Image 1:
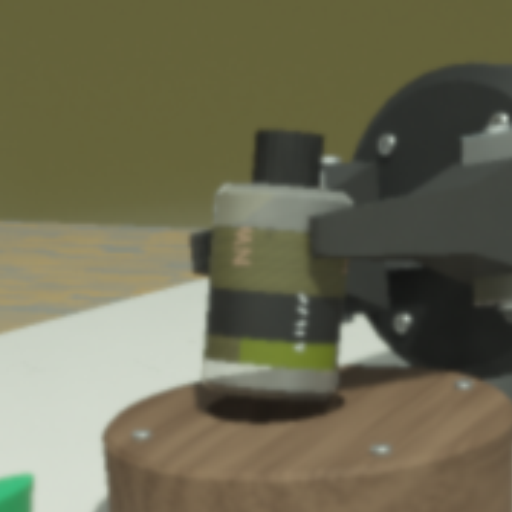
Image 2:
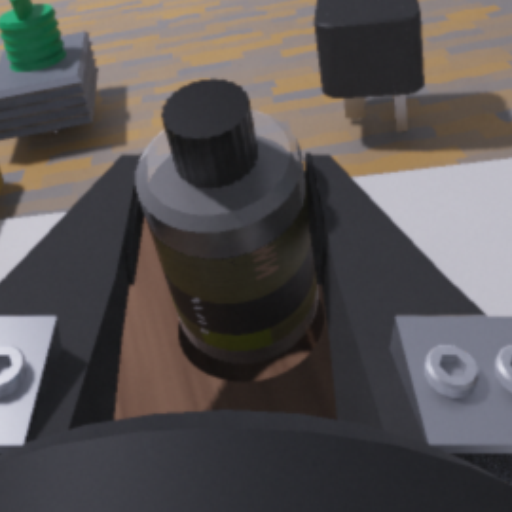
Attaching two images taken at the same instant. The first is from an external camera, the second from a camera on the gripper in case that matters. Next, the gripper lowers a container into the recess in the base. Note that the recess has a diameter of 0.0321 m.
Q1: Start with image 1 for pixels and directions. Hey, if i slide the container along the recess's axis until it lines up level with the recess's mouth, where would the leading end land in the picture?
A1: (268, 407)
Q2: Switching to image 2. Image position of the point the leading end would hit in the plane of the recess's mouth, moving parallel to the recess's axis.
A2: (250, 311)
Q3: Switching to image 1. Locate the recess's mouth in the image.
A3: (275, 405)
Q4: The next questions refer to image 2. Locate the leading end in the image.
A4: (248, 300)
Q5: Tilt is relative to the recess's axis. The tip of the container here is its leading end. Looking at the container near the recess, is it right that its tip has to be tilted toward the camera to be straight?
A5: Yes
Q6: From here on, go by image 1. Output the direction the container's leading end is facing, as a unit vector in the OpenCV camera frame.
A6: [-0.08, 0.97, 0.22]
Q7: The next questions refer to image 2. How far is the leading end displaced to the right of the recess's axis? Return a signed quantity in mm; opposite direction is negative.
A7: 0.4
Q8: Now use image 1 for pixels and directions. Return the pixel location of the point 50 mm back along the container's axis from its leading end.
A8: (287, 165)
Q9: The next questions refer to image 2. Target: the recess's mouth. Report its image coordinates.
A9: (250, 320)
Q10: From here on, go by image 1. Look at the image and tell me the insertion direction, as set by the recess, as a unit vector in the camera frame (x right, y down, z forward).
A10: [0.08, 0.92, 0.38]
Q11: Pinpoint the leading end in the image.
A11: (267, 393)
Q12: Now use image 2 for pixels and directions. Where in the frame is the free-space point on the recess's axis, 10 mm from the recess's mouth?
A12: (243, 284)
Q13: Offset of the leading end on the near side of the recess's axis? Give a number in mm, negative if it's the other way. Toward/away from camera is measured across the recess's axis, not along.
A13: -2.4
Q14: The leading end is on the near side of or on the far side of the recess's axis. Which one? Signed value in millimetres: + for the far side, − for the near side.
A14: 2.4
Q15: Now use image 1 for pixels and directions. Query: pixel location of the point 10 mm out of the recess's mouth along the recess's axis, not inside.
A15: (272, 362)
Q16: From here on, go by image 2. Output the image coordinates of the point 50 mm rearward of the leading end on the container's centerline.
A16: (211, 136)
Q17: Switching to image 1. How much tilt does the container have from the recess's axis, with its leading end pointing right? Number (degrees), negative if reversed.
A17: -9
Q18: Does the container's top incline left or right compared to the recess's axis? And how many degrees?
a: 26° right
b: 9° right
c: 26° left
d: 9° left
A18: b
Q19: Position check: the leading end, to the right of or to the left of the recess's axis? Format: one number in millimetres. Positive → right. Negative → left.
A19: -1.7
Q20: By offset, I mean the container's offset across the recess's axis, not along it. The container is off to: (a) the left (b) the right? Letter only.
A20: a
